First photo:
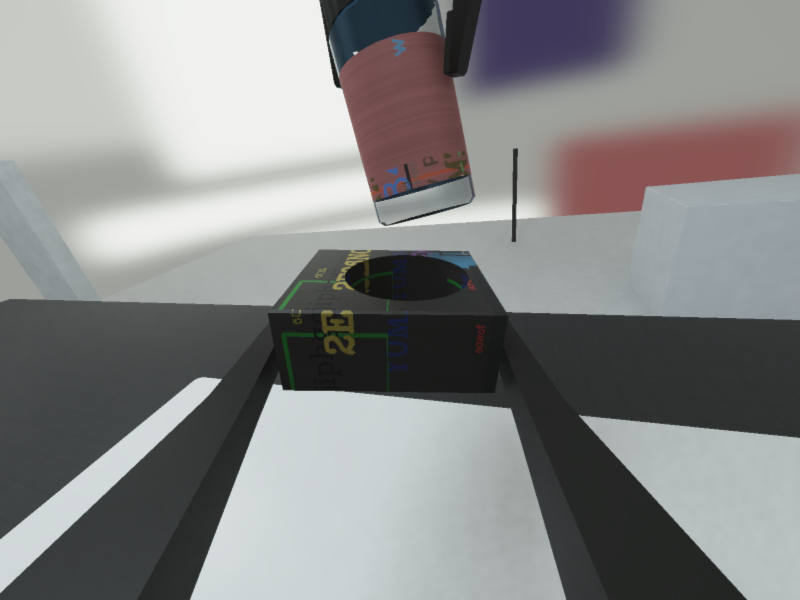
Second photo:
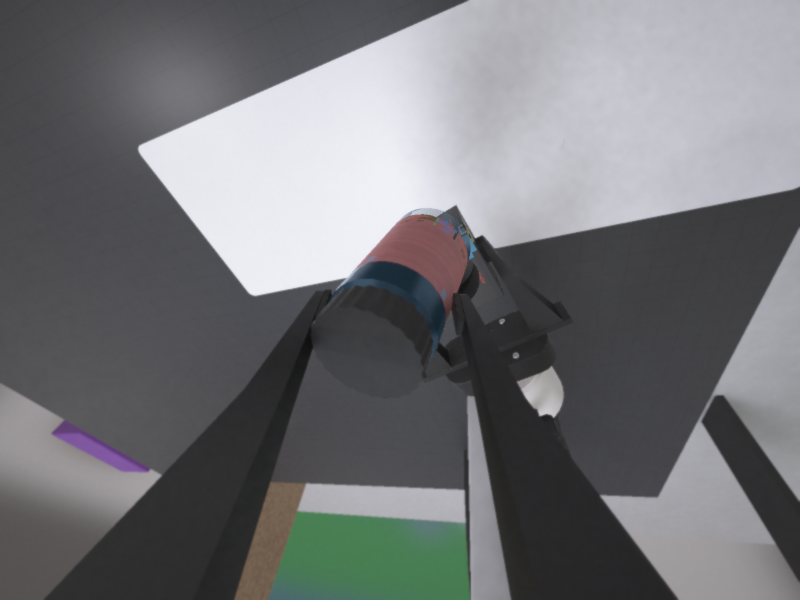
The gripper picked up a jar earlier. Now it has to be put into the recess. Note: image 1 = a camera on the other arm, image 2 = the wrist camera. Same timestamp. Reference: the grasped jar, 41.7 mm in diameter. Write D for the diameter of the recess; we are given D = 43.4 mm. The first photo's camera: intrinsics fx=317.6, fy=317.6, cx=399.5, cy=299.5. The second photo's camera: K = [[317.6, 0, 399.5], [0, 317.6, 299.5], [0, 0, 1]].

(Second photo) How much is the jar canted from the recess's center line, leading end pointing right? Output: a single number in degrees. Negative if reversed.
17.9

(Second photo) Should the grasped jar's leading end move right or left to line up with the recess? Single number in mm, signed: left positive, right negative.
-4

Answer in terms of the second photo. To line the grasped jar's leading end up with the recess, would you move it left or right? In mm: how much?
right, 4 mm

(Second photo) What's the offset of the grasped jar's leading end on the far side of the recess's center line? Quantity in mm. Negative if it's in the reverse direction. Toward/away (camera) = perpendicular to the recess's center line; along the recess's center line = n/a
-34

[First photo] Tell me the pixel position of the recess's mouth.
[406, 274]

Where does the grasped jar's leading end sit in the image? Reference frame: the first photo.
[427, 214]

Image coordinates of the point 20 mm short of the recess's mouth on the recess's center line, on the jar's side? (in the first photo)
[407, 216]

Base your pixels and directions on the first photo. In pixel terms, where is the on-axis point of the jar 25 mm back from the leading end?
[412, 152]

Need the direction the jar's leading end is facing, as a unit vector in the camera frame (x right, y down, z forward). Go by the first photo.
[0.26, 0.93, 0.26]

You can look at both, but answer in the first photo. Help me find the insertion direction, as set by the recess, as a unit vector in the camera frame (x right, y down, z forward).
[-0.01, 0.90, 0.44]

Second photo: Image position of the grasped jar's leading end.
[430, 246]

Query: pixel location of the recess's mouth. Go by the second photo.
[444, 283]

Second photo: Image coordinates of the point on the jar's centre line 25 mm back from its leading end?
[416, 269]

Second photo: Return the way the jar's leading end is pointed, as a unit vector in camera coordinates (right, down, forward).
[0.33, -0.56, 0.76]

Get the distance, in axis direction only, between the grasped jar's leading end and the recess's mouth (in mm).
15 mm

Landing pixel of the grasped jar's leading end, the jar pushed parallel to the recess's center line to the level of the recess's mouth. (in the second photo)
[428, 234]

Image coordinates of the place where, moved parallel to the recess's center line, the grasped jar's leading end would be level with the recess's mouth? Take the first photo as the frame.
[425, 247]

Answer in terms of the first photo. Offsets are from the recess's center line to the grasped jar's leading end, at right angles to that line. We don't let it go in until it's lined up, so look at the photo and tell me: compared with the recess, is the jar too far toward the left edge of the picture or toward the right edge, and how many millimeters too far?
Toward the right edge, 7 mm

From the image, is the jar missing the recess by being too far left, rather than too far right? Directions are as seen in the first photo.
No

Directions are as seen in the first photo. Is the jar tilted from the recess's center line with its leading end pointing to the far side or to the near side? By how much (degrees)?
near side, 9.1°

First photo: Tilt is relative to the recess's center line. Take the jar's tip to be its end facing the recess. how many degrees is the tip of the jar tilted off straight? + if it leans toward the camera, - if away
+9.1°

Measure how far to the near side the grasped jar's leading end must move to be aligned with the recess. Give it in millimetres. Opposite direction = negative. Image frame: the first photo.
33

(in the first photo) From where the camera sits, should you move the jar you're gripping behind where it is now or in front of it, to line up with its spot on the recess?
In front
